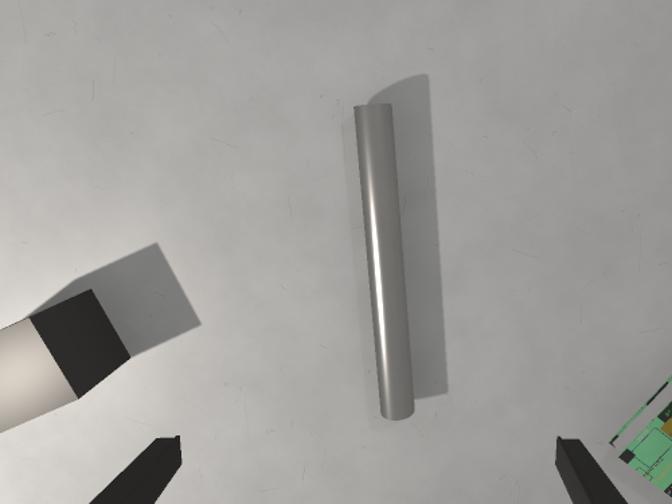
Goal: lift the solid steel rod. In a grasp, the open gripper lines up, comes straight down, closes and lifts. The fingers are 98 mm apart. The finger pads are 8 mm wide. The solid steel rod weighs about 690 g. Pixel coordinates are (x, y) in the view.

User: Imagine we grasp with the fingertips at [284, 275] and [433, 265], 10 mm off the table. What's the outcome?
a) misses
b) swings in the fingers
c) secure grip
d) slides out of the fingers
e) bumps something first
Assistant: c
